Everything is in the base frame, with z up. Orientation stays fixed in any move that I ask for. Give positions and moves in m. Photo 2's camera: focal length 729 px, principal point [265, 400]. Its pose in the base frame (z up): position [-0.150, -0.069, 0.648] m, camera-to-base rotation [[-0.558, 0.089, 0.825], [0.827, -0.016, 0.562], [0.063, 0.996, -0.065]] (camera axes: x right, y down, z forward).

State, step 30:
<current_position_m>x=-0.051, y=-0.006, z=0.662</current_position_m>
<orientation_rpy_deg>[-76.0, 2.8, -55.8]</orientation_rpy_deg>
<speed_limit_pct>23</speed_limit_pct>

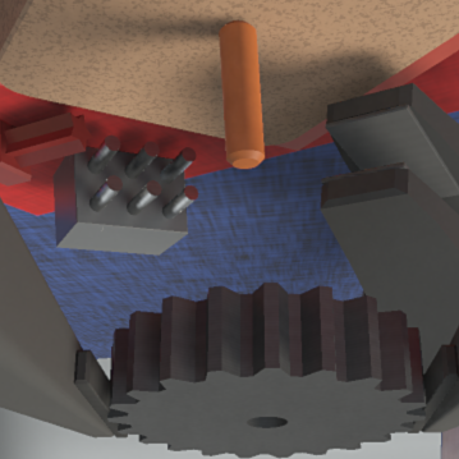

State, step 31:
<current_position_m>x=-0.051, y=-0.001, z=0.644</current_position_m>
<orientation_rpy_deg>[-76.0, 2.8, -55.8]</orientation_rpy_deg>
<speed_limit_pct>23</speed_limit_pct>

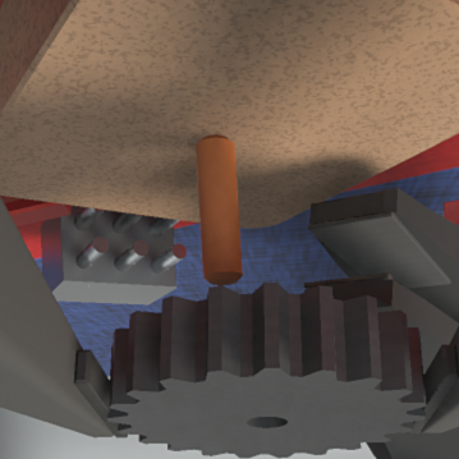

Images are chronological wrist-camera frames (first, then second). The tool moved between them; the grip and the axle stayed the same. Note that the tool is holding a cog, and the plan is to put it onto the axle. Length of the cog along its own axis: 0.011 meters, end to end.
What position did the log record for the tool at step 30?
x=-0.051, y=-0.006, z=0.662
